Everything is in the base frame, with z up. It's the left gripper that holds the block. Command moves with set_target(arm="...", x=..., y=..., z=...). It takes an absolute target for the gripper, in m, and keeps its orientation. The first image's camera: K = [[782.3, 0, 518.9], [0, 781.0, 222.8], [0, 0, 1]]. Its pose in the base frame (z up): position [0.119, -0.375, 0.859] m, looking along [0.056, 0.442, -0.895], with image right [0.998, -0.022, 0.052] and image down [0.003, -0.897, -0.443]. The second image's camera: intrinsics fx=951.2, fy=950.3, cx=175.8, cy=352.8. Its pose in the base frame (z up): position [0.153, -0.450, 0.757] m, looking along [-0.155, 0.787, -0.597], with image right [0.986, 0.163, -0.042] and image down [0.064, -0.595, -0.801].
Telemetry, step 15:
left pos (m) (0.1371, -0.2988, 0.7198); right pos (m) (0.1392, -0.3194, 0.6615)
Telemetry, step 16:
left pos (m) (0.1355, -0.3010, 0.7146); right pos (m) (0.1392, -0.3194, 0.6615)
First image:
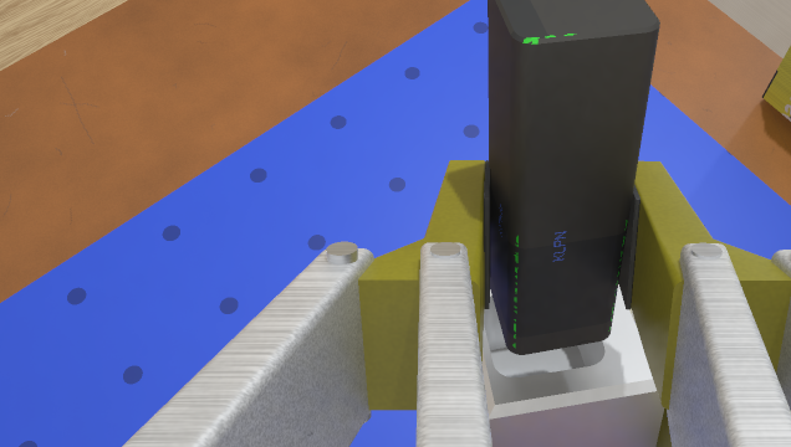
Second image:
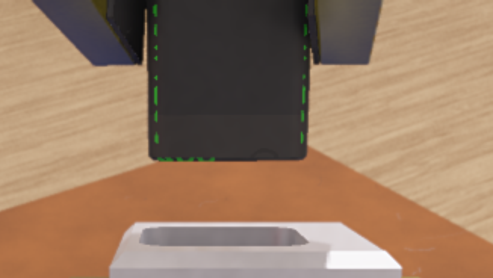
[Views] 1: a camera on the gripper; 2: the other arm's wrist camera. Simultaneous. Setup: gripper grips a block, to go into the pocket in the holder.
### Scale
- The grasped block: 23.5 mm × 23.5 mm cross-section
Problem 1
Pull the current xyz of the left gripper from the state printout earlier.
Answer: (0.1355, -0.3010, 0.7146)
